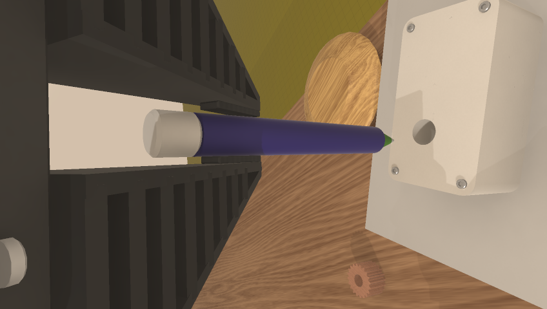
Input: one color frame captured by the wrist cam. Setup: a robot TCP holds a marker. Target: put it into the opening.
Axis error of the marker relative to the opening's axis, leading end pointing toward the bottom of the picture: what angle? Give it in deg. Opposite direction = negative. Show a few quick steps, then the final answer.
Leading end at [393, 140]
50 mm back along its center line: [327, 138]
If it were straight, that would be at [309, 135]
The difference has a component of 1.2 px toward the bottom of the picture
At about 2.46 px/mm, that's 1.2 / 2.46 = 0.5 mm
Its rear end leans asin(0.5 / 50) = 1° that way, so its leading end points toward the top of the picture
=> -1
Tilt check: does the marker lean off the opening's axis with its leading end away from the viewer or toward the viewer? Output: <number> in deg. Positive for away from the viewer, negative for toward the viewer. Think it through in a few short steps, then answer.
If it were straight, the marker would be seen about 41° from end-on
It's seen about 29° from end-on
Its rear end leans 41 - 29 = 12° toward the viewer, so its leading end points away from the viewer
=> 12
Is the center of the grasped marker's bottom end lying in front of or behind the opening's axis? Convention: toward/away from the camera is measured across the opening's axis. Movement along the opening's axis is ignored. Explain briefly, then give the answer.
Leading end at [393, 140], opening at [423, 132]
Gap along the axis ≈ 18.1 mm
Pushed straight in, it lands at [417, 142]
Its miss has a component of 5.2 px away from the viewer
Scale that way ≈ 1.7 px/mm
Offset = 5.2 / 1.7 = 3.1 mm
=> behind
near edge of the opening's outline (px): [435, 132]
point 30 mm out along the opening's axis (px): [381, 128]
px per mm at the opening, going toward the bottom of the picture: 2.0
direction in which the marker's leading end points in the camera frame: [0.76, -0.01, 0.65]
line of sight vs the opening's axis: 36°
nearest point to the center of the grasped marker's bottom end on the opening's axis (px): [399, 130]
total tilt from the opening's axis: 12°
